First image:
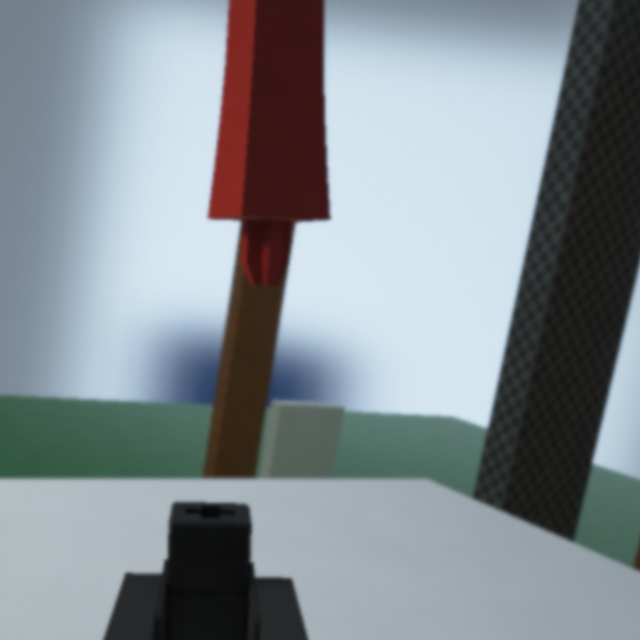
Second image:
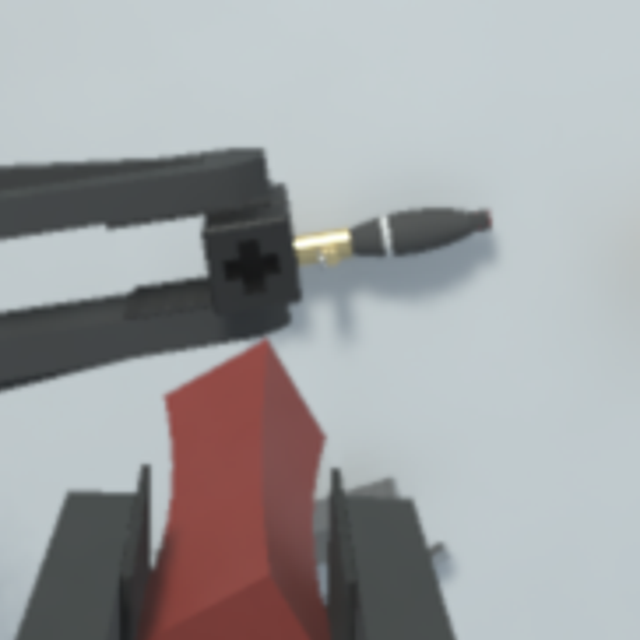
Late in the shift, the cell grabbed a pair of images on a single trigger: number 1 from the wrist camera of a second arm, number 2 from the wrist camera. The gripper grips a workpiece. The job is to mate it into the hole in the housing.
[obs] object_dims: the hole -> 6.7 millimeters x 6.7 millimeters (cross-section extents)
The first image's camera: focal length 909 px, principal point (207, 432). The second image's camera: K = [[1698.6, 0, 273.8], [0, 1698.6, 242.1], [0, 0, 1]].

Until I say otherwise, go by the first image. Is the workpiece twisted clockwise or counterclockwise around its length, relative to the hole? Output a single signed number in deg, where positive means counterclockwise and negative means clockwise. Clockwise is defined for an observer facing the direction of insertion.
+21
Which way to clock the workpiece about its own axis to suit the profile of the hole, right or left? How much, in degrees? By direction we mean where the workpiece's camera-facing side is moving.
left, 21°
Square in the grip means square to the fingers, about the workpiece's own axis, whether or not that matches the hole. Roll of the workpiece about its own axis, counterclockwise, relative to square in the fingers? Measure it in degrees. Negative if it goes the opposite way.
+31
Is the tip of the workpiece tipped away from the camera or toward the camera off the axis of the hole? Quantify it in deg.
0°
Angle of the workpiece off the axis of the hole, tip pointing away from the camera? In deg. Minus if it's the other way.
0
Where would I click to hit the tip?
(264, 285)
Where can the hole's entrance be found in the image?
(210, 511)
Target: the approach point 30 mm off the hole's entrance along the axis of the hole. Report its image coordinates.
(217, 283)
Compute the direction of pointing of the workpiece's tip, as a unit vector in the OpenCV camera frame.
[-0.03, 0.98, 0.18]
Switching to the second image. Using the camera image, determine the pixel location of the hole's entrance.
(251, 267)
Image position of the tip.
(246, 391)
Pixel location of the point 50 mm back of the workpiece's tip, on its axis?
(239, 595)
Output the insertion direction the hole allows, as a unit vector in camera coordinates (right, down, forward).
[-0.01, -0.21, 0.98]
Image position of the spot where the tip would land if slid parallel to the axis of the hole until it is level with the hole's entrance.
(247, 316)
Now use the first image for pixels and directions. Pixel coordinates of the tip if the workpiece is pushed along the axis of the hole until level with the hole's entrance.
(255, 516)
